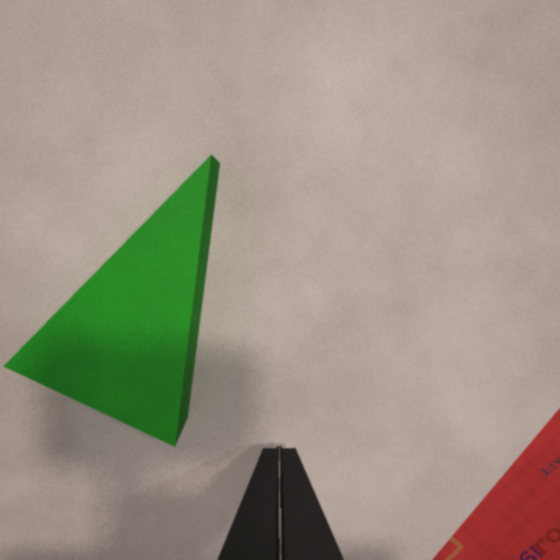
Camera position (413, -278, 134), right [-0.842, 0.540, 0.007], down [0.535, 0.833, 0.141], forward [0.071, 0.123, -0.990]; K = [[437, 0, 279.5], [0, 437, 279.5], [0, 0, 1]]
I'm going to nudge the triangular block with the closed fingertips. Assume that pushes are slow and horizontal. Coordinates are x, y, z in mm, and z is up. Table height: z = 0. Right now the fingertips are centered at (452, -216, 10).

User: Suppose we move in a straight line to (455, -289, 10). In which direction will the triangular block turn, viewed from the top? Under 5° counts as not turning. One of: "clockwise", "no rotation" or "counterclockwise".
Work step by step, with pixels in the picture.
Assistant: The push goes from (279, 460) to (133, 264).
In the picture, it goes mostly up.
The center of mass is at (138, 319).
The push's line passes right of the center of mass.
Pushing up, right of the center of mass, turns it counterclockwise.
Answer: counterclockwise

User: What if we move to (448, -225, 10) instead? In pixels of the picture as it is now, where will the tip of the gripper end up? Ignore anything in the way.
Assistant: (275, 429)

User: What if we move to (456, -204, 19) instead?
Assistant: (292, 515)
